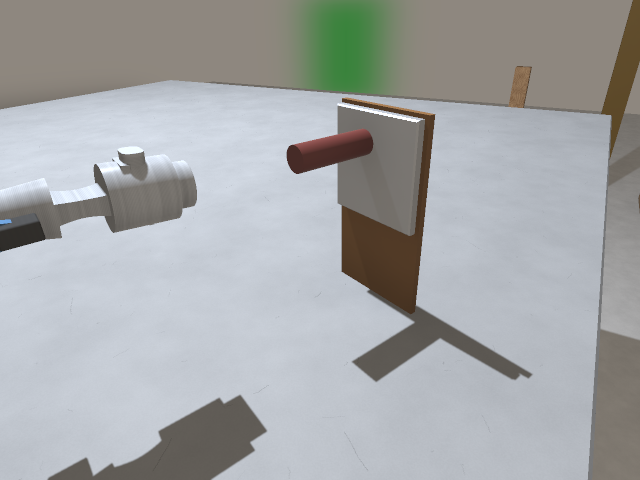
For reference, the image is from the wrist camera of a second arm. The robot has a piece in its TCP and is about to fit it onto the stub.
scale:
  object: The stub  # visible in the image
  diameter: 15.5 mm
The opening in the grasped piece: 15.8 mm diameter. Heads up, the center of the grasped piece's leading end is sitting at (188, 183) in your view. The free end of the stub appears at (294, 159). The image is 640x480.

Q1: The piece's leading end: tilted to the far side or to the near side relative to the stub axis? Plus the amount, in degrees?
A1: 1° to the near side

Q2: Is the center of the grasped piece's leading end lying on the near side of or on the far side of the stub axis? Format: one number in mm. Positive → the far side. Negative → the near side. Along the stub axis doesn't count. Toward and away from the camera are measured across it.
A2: 12.4

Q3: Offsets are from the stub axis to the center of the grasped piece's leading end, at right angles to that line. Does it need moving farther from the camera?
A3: No.

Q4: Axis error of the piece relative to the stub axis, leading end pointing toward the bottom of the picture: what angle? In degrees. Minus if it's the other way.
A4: 4

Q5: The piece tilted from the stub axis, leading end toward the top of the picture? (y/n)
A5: no
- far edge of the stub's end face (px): (287, 161)
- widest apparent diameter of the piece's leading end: 47 px
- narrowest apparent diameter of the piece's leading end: 15 px
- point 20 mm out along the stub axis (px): (262, 167)
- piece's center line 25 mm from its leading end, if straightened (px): (135, 196)
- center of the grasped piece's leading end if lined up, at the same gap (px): (197, 184)
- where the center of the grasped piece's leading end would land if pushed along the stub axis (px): (282, 160)
